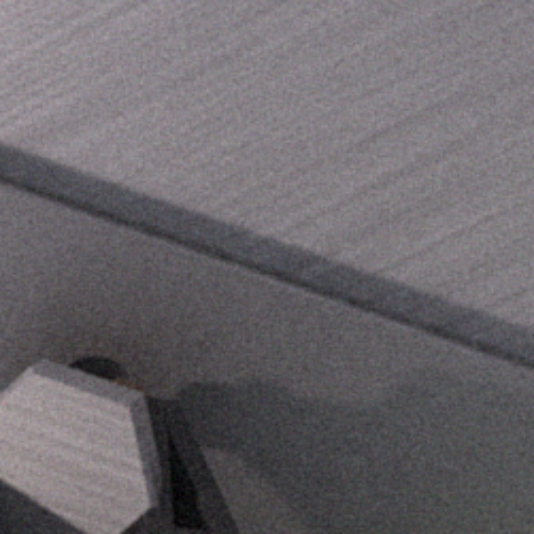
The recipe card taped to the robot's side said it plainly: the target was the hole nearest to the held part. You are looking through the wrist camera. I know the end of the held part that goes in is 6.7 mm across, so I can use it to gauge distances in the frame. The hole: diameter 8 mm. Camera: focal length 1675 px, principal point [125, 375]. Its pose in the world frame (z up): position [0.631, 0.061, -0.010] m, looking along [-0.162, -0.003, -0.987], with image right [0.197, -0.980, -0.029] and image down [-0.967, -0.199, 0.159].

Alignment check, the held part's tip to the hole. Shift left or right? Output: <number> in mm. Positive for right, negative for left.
-3.0
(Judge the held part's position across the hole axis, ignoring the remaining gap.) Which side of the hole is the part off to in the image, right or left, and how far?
Right, 3.0 mm
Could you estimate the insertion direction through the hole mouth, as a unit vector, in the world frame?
[0.00, 0.00, -1.00]
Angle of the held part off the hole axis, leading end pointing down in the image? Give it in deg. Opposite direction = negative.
+1
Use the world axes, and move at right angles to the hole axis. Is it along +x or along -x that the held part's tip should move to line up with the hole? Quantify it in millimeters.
-x, 0.1 mm
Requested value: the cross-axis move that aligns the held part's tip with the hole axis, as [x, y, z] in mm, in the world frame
[-0.1, 3.0, 0.0]
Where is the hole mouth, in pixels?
[94, 395]
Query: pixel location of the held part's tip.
[122, 413]
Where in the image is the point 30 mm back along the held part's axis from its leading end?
[55, 472]
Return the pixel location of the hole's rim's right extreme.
[134, 395]
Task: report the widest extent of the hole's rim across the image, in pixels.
80 px
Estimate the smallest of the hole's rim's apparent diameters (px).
78 px
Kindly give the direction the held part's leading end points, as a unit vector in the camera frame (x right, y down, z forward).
[0.17, -0.13, 0.98]
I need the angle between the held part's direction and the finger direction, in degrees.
31 degrees
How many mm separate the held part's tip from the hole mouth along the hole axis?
Unclear when looking along the axis: probably 0 to 13 mm. A look from the side would settle it.
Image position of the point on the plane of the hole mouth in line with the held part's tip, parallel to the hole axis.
[124, 400]
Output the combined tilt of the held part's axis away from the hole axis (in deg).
8 degrees
